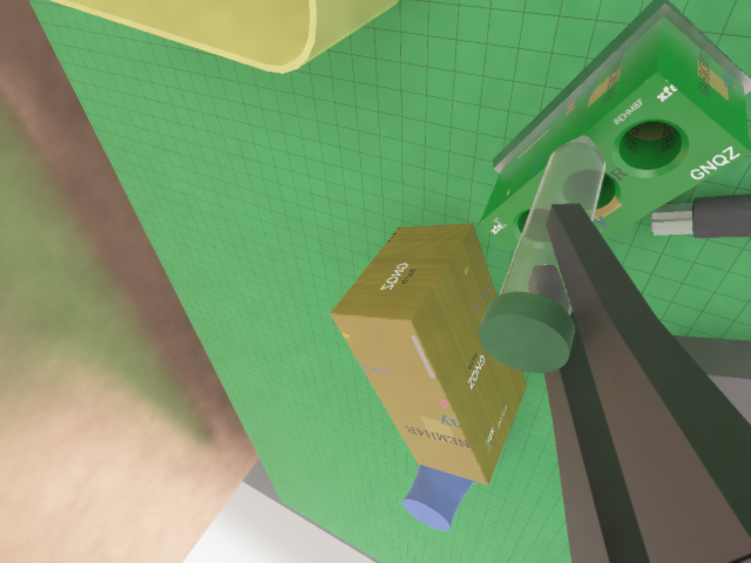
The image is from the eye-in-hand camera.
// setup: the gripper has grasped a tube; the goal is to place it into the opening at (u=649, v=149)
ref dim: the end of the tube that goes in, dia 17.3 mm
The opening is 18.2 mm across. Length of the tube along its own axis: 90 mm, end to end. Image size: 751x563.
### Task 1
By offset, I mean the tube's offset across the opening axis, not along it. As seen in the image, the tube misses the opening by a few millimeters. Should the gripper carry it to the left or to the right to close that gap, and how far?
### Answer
To the right, 20 mm
